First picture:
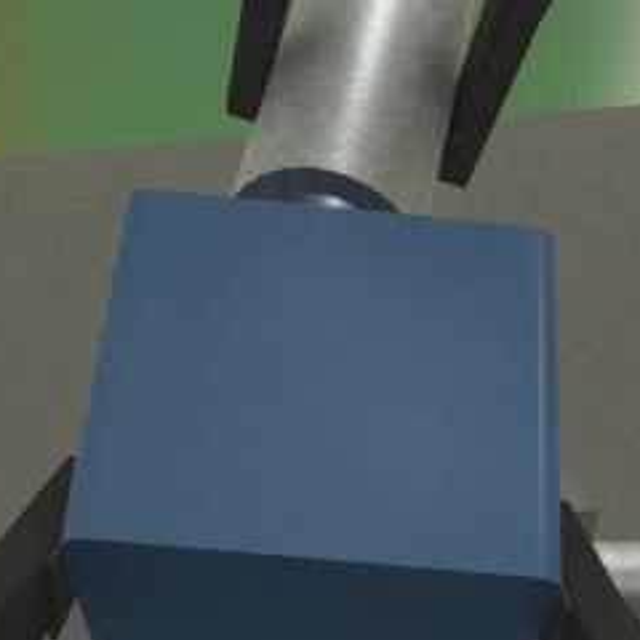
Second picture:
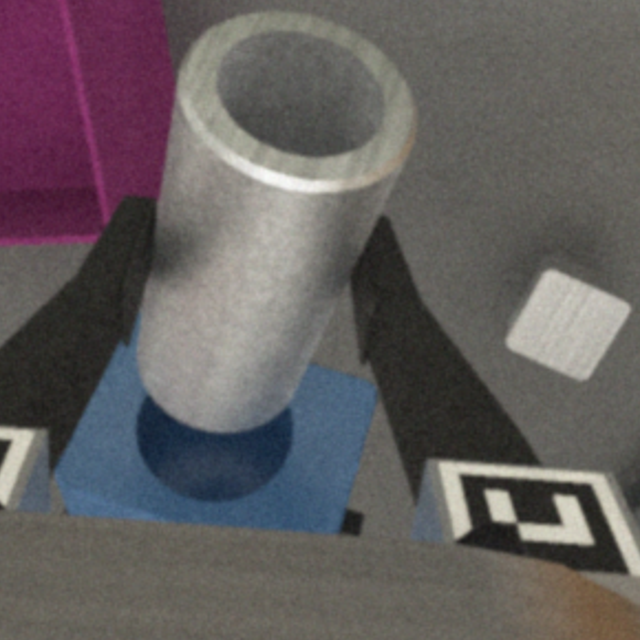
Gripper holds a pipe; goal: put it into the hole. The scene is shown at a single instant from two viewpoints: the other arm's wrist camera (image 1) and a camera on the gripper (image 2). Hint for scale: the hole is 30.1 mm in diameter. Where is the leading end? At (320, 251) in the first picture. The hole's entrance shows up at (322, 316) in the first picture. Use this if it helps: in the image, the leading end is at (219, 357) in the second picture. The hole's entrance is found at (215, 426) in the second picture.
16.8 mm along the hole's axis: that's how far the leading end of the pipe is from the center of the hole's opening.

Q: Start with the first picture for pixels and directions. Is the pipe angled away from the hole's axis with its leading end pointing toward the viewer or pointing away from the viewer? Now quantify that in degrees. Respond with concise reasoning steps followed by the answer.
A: Leading end at (320, 251)
50 mm back along its center line: (377, 39)
If it were straight, that would be at (341, 18)
The difference has a component of 14.3 px away from the viewer
At about 5.39 px/mm, that's 14.3 / 5.39 = 2.7 mm
Its tail end leans asin(2.7 / 50) = 3° that way, so its leading end points toward the viewer
Answer: 3 degrees toward
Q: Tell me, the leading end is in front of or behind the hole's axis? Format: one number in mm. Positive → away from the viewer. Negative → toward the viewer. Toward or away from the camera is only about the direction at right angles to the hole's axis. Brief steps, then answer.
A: The first picture: leading end at (320, 251), hole at (322, 316)
The second picture: leading end at (219, 357), hole at (215, 426)
Let g be the gap along the axis, d the offset away from the first picture's camera, and s the offset to the right in the first picture
s ≈ -1.2 mm
In the first picture it looks 9.2 mm out along the axis: 0.77 g - 0.64 d = 9.2
In the second picture it looks 12.4 mm out along the axis: 0.42 g + 0.87 d - 0.27 s = 12.4
Solving: g = 16.8 mm, d = 5.8 mm
Answer: 5.8
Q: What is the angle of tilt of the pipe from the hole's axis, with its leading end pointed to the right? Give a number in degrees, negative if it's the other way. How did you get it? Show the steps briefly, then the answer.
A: Leading end at (320, 251)
50 mm back along its center line: (377, 39)
If it were straight, that would be at (341, 18)
The difference has a component of 37.5 px to the right
At about 5.98 px/mm, that's 37.5 / 5.98 = 6.3 mm
Its tail end leans asin(6.3 / 50) = 7° that way, so its leading end points to the left
Answer: -7
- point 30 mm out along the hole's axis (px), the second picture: (217, 349)
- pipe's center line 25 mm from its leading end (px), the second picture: (244, 278)
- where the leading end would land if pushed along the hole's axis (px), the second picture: (218, 399)
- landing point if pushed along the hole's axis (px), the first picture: (311, 342)
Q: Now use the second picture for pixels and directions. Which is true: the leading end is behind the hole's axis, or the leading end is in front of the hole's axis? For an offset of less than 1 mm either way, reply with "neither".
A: behind
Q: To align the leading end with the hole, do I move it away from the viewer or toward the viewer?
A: toward
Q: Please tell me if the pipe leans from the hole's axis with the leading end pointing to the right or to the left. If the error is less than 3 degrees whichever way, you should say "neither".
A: left
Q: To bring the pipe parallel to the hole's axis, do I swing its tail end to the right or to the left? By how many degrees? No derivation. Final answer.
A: 8 degrees left
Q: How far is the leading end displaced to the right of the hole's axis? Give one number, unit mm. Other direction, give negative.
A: 0.5
